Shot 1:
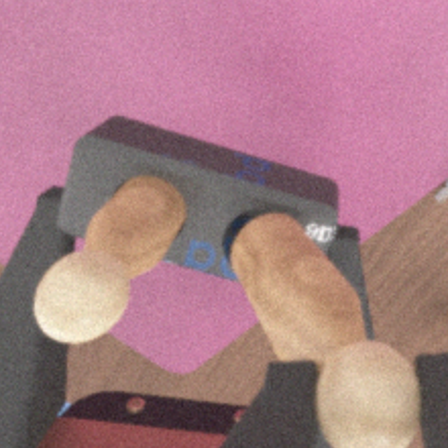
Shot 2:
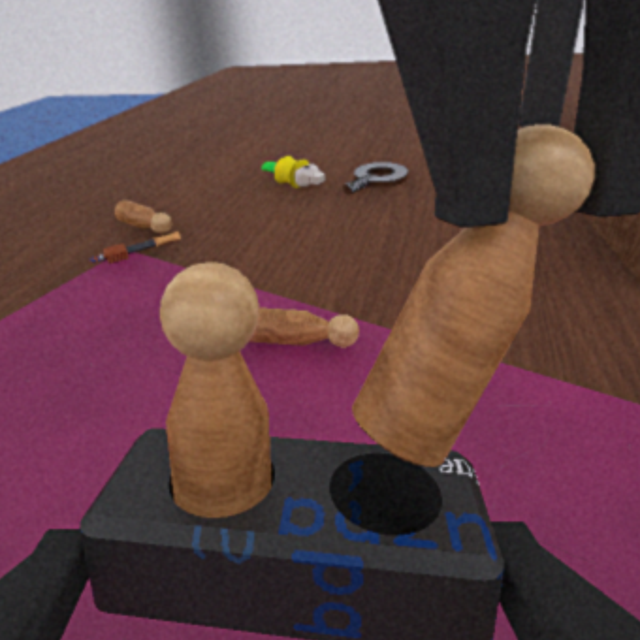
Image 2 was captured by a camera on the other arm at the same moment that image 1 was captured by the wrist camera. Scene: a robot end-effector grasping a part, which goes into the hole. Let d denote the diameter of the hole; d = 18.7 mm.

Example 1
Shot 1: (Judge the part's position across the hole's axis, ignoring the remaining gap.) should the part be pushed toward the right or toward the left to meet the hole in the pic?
toward the left

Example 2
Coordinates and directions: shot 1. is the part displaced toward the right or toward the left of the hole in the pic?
toward the right

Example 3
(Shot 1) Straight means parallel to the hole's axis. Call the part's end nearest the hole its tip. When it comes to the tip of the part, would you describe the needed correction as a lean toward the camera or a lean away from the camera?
Toward

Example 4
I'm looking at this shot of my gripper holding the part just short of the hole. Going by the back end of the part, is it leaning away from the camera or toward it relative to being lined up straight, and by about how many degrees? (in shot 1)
Toward the camera, 9°

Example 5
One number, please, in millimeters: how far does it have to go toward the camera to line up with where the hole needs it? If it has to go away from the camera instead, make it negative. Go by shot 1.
-4.5 mm

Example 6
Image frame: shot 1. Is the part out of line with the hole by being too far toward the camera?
Yes

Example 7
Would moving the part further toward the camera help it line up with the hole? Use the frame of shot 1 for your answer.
No

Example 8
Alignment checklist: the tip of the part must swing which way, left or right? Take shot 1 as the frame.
right
